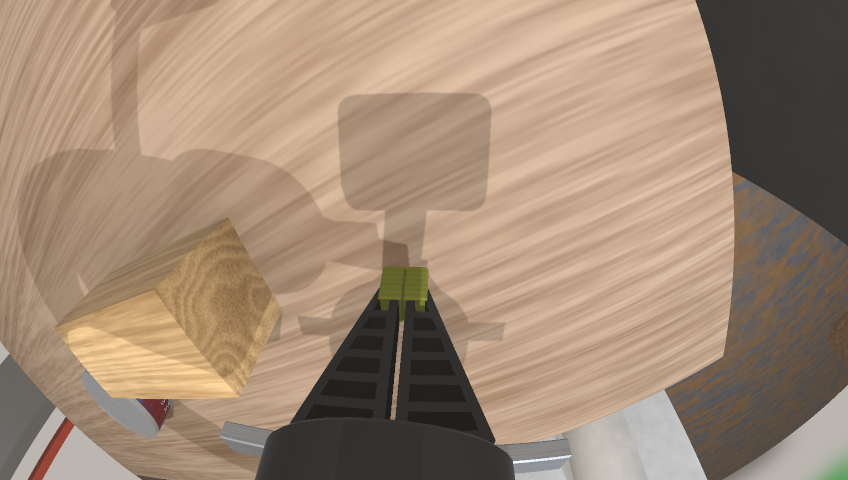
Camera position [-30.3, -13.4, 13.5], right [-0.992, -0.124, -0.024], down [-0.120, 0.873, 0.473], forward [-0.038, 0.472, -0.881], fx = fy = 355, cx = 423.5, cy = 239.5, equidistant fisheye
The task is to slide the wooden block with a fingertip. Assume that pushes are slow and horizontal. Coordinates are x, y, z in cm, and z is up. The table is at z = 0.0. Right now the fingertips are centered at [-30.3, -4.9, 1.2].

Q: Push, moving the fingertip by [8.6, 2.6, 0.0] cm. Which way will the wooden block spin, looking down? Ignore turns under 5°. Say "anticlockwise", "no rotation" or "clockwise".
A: no rotation

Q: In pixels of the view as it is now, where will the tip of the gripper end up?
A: [231, 298]

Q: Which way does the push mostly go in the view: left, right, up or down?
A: left

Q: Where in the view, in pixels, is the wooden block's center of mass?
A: [154, 321]
